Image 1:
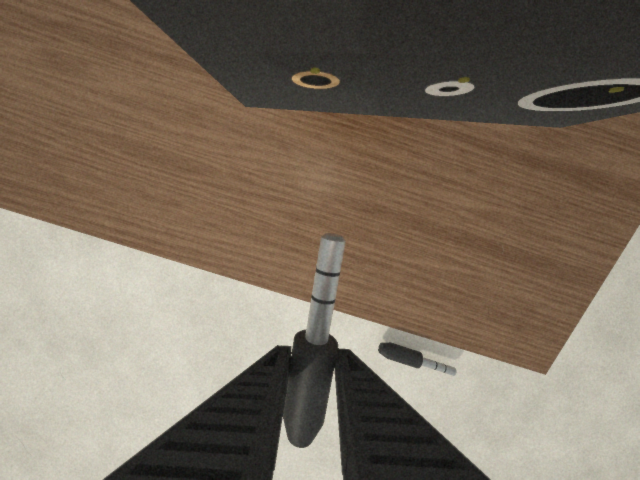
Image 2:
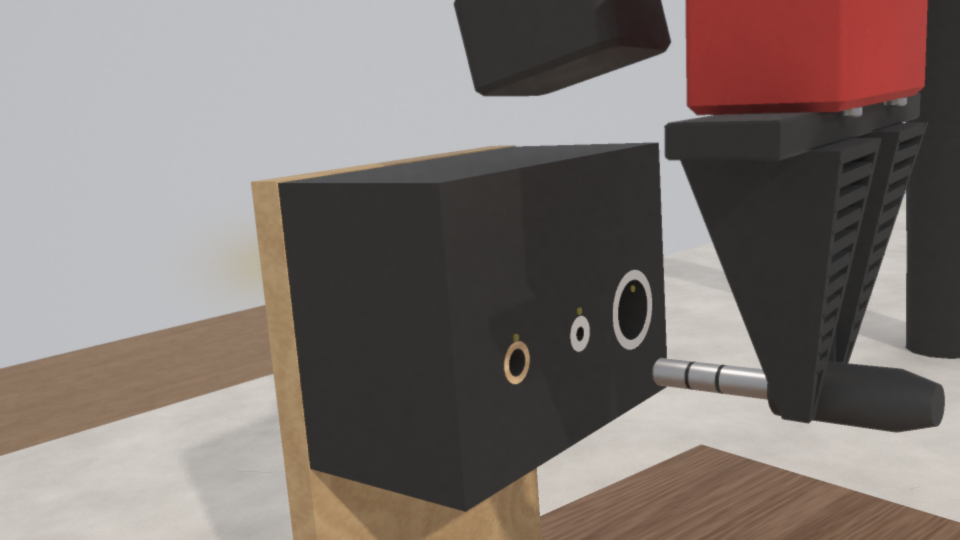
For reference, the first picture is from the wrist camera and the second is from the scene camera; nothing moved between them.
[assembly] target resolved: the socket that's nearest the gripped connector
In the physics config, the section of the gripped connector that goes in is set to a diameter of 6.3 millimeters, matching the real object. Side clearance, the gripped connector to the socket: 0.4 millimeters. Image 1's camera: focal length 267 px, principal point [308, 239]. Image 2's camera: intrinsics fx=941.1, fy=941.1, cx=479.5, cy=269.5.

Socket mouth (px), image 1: [315, 80]
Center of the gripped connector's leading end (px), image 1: [334, 235]
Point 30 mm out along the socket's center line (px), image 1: [306, 213]
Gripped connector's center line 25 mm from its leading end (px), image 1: [318, 324]
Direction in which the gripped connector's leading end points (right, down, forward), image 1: [0.15, -0.97, -0.20]
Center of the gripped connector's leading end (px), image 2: [657, 371]
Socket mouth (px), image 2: [517, 362]
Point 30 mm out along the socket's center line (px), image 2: [623, 377]
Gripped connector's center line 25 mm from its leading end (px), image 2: [757, 383]
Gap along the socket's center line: 34.9 mm
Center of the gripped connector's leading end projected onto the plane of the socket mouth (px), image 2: [533, 354]
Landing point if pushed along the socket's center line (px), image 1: [348, 82]
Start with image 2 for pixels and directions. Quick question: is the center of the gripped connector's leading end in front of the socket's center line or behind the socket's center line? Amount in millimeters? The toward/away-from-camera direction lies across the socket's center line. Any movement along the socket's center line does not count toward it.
6.8 mm behind
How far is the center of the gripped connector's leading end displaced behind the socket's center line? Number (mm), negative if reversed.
6.8
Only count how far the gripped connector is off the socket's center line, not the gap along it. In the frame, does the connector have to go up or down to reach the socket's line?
It has to go down in the frame.
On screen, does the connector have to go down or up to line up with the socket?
Down
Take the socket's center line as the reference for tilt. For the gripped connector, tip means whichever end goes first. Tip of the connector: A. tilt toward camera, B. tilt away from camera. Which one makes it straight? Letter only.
A
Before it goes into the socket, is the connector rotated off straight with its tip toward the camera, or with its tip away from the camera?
It's rotated with its tip away from the camera.
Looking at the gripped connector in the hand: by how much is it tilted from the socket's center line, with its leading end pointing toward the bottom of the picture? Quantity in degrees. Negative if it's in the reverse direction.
1
